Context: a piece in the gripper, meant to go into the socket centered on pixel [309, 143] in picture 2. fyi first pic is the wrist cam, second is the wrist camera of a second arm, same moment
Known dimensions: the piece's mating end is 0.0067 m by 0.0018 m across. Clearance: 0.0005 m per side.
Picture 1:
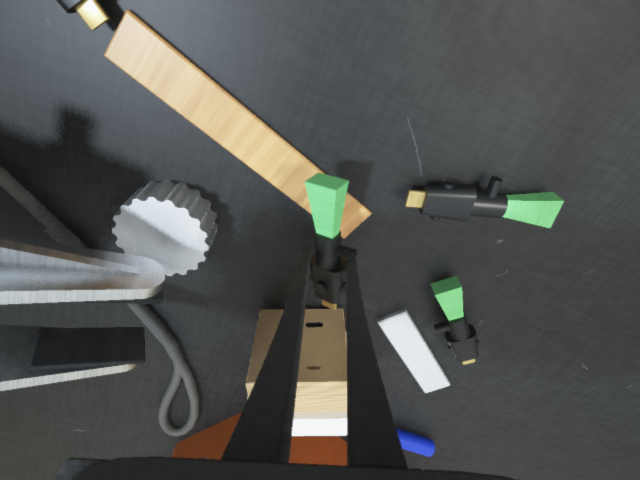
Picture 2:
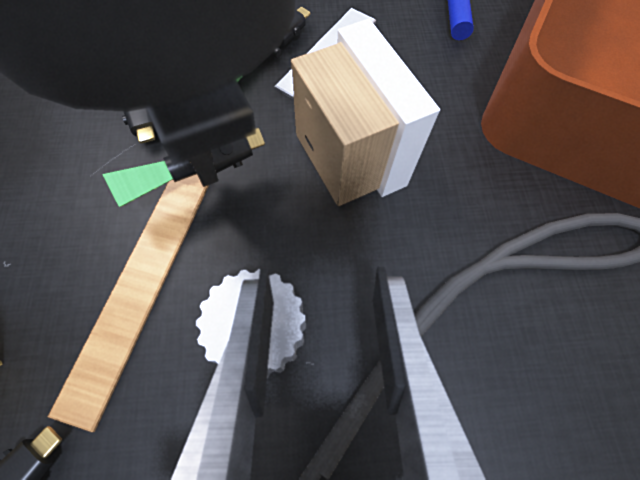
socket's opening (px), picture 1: (314, 324)
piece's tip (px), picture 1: (329, 306)
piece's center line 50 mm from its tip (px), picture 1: (326, 196)
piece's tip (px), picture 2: (261, 136)
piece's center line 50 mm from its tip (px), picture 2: (129, 184)
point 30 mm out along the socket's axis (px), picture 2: (238, 171)
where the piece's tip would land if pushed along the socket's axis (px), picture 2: (301, 120)
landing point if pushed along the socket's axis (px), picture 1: (329, 335)

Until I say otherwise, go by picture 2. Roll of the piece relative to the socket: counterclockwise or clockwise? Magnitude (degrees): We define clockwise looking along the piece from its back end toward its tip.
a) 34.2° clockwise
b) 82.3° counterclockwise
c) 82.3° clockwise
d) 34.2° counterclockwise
a

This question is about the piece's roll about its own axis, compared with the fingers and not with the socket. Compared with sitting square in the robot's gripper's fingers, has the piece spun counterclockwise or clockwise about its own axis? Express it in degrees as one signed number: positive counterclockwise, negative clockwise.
-30.7

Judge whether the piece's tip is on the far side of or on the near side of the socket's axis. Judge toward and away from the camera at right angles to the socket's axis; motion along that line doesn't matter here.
near side

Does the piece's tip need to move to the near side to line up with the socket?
no

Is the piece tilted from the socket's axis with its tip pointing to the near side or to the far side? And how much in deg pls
far side, 2.7°

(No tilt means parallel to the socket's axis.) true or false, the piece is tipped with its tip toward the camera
false

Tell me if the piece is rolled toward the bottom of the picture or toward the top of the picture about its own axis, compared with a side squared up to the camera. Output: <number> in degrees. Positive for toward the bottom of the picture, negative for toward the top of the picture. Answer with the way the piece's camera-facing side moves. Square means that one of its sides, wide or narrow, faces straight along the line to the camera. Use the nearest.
-3.9

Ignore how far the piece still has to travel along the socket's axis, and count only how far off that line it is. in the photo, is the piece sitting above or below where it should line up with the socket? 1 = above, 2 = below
1

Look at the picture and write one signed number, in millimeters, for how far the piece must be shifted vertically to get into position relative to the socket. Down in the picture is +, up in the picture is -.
+8.9 mm

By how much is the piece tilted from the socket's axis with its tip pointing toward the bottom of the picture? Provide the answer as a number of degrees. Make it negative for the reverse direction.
0.8
